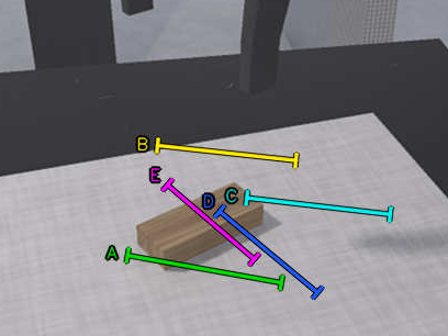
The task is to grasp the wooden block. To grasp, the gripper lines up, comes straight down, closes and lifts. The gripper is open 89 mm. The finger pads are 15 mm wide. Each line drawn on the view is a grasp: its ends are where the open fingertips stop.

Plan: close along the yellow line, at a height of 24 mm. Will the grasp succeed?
No
